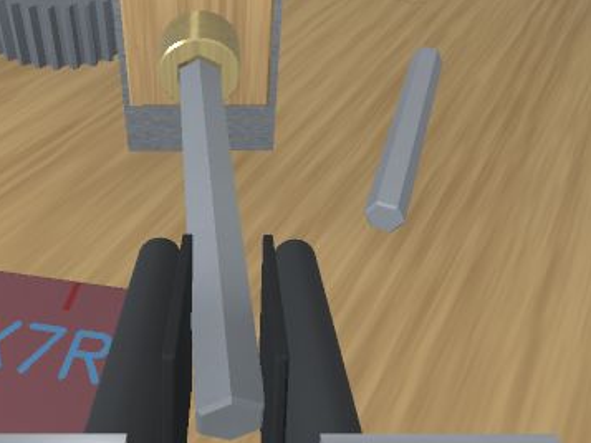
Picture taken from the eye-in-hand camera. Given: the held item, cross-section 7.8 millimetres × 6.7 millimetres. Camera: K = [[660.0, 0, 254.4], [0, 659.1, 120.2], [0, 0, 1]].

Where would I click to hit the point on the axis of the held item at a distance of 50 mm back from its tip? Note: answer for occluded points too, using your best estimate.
(221, 318)
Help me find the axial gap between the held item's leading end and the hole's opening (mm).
1.7 mm
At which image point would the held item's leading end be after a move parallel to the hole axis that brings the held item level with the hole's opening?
(199, 71)
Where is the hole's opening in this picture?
(199, 75)
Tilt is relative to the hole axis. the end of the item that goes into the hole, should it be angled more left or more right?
right
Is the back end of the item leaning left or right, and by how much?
Right, 4°
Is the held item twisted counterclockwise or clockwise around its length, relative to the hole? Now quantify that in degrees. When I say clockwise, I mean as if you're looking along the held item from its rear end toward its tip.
0°
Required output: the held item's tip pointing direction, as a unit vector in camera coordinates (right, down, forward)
[-0.12, -0.59, 0.80]
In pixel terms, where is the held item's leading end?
(199, 77)
